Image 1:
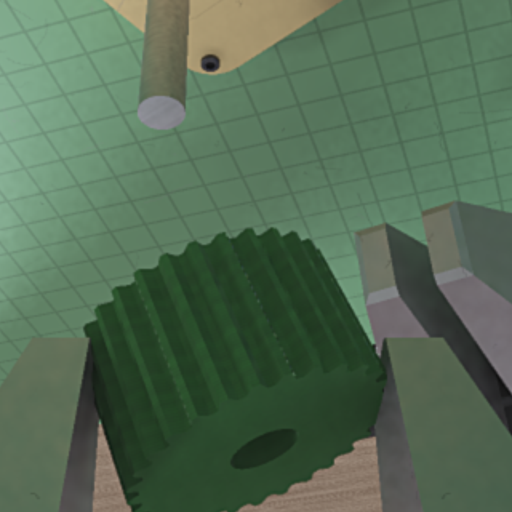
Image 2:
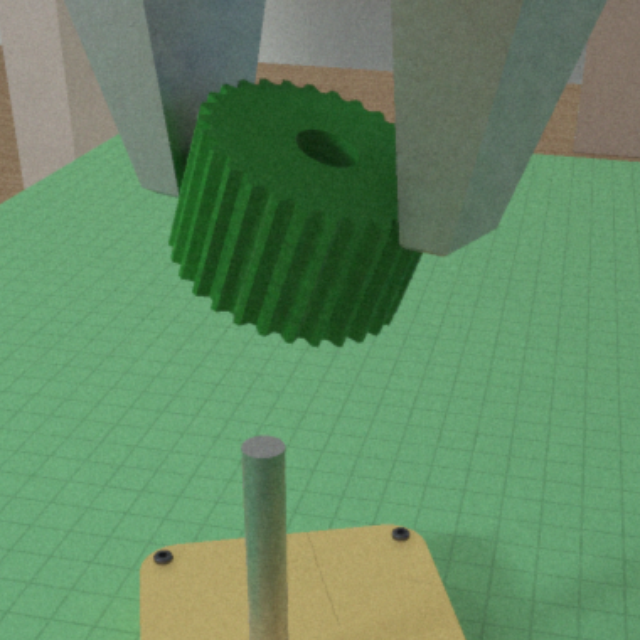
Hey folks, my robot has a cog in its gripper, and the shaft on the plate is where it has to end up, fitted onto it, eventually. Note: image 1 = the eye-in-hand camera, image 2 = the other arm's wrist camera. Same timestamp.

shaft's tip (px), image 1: (161, 113)
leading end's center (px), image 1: (205, 313)
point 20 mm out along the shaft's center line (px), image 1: (155, 210)
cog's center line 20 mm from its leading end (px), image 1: (263, 446)
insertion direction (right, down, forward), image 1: [0.00, -0.71, 0.71]
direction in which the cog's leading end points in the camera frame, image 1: [-0.37, -0.69, 0.63]
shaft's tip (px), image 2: (263, 446)
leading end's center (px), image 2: (287, 267)
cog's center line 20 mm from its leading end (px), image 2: (326, 150)
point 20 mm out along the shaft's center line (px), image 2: (260, 342)
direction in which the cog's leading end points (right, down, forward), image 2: [-0.32, 0.67, 0.66]
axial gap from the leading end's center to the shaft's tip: 35.5 mm
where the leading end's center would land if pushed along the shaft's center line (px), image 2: (289, 466)
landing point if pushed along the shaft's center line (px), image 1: (208, 125)
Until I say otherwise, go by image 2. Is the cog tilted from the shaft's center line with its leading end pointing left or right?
left
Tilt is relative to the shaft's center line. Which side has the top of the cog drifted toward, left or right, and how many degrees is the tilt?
Right, 16°
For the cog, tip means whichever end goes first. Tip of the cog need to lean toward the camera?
Yes
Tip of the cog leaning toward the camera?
No
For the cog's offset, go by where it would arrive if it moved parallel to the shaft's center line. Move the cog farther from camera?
Yes
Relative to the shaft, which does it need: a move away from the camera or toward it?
away
